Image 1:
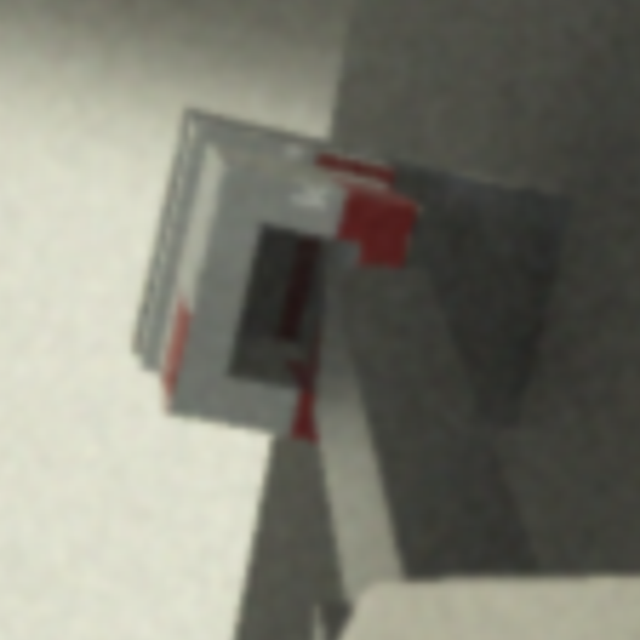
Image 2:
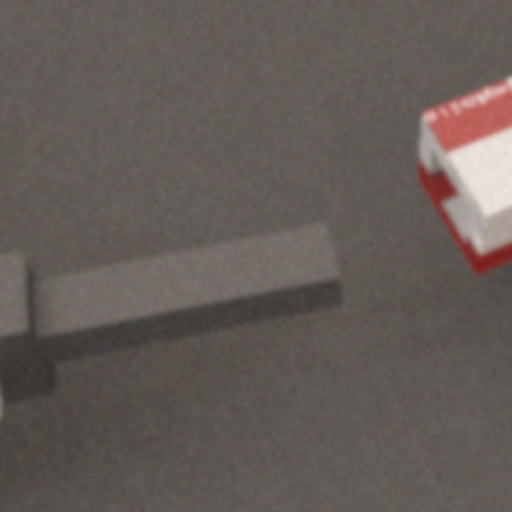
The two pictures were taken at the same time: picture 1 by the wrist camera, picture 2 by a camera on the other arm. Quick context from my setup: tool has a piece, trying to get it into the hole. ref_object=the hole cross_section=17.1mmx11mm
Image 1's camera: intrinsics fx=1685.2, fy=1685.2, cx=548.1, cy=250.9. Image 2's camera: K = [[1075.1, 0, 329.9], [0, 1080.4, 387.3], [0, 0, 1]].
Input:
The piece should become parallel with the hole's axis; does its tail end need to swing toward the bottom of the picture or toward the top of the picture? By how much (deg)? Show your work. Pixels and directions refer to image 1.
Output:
Tip at (369, 341)
30 mm back along its center line: (411, 497)
If it were straight, that would be at (424, 411)
The difference has a component of 87.6 px toward the bottom of the picture
At about 12.78 px/mm, that's 87.6 / 12.78 = 6.9 mm
Its tail end leans asin(6.9 / 30) = 13° that way, so its tip points toward the top of the picture
Final answer: Up, 13°
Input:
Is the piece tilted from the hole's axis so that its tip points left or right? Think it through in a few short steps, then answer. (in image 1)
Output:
Tip at (369, 341)
30 mm back along its center line: (411, 497)
If it were straight, that would be at (424, 411)
The difference has a component of 12.4 px left
At about 12.98 px/mm, that's 12.4 / 12.98 = 1.0 mm
Its tail end leans asin(1.0 / 30) = 2° that way, so its tip points right
Final answer: Right
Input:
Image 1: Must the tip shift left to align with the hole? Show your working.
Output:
Tip at (369, 341), hole at (293, 310)
Gap along the axis ≈ 27.4 mm
Pushed straight in, it lands at (335, 297)
Its miss has a component of 41.7 px right
Scale that way ≈ 9.26 px/mm
Offset = 41.7 / 9.26 = 4.5 mm
Final answer: Yes
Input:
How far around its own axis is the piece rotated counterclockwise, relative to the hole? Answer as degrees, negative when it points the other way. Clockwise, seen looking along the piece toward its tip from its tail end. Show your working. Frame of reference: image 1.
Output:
Across its tip, its midline runs from (321, 339) to (417, 343)
Matched to the hole, that would run from (323, 332) to (415, 350)
So it's rolled about 9° counterclockwise
Final answer: 9
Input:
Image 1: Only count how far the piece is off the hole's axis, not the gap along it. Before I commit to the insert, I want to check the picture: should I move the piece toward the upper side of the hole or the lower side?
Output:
Move it toward the lower side in the picture.
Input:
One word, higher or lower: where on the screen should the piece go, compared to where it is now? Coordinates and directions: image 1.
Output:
lower
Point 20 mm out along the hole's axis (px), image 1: (313, 342)
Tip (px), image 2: (334, 263)
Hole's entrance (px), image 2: (449, 196)
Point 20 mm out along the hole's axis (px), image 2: (362, 231)
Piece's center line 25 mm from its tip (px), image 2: (215, 287)
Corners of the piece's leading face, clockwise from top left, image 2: (325, 222), (339, 276), (343, 305), (329, 251)
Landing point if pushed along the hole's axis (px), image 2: (452, 215)
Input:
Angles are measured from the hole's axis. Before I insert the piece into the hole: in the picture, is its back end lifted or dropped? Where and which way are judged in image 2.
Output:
Lifted
